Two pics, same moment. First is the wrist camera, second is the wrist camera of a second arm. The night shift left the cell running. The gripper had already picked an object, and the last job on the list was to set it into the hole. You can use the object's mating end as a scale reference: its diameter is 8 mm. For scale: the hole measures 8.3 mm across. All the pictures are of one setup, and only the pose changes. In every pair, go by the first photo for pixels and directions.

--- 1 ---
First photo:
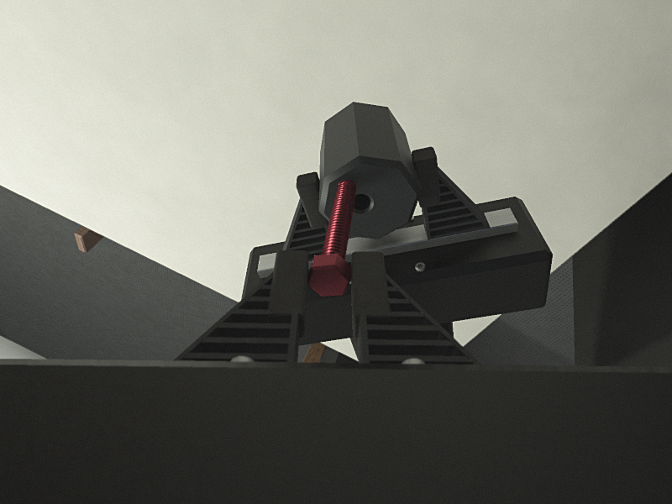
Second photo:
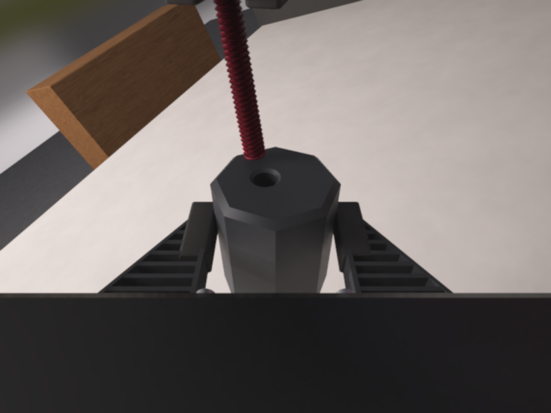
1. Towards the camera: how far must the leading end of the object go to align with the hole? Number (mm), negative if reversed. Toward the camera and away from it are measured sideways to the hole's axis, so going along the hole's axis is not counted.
-10
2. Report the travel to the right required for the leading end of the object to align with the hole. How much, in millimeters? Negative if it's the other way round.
5

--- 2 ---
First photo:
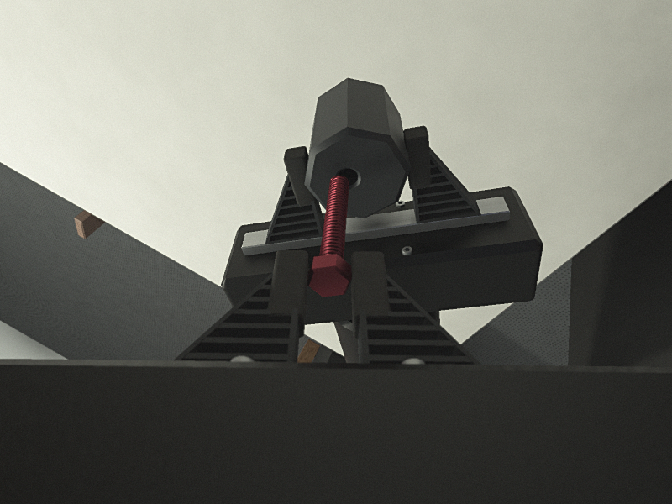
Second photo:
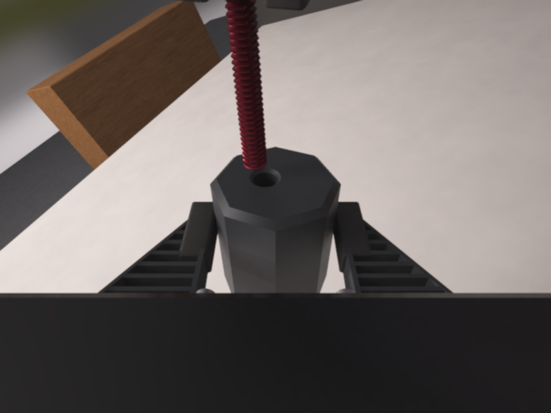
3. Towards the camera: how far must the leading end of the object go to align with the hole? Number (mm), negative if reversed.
-1
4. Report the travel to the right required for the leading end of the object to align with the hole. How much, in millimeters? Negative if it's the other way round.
3

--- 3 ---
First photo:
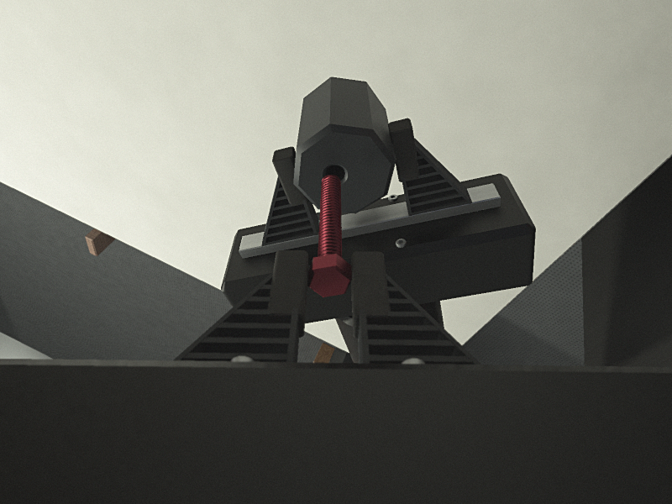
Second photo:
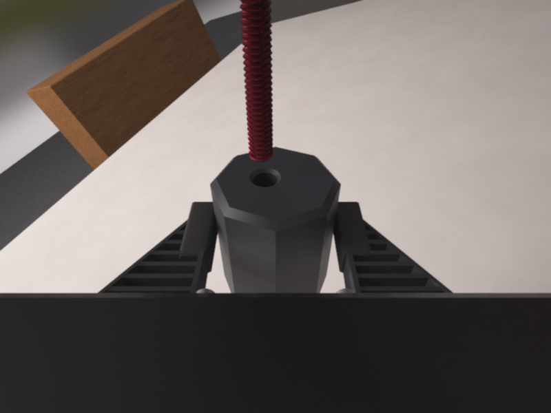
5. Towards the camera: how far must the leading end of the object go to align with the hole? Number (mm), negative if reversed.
-1
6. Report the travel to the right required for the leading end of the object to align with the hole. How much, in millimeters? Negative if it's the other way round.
2

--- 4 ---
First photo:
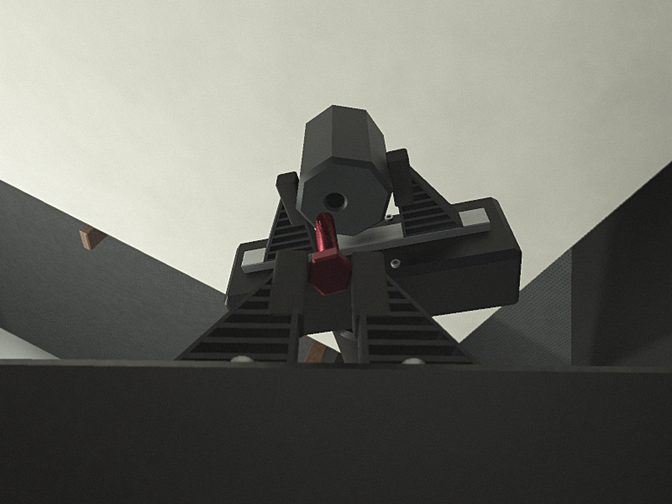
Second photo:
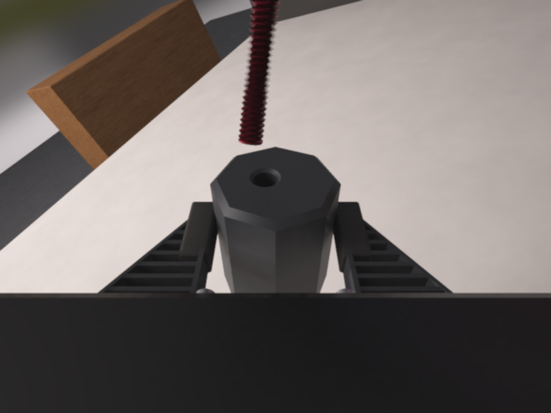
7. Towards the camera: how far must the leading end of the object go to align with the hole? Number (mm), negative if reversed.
0
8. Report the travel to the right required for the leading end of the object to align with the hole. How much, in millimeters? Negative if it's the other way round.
4
